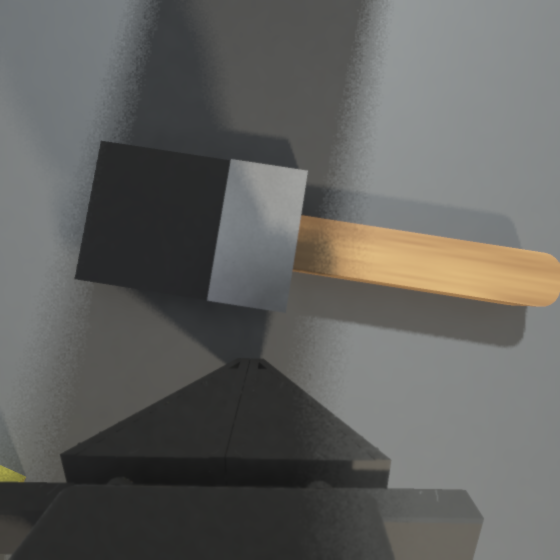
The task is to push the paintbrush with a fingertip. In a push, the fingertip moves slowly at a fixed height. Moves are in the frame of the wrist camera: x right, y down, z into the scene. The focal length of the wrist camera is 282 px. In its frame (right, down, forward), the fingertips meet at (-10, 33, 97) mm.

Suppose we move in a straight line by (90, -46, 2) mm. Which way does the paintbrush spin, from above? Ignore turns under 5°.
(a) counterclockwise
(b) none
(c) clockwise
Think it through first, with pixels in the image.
The push goes from (250, 375) to (509, 241).
In the image, it goes mostly right.
The center of mass is at (278, 241).
The push's line passes below the center of mass.
Pushing right, below the center of mass, turns it counterclockwise.
Answer: a

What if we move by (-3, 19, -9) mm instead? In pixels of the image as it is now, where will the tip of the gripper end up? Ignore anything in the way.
(237, 447)
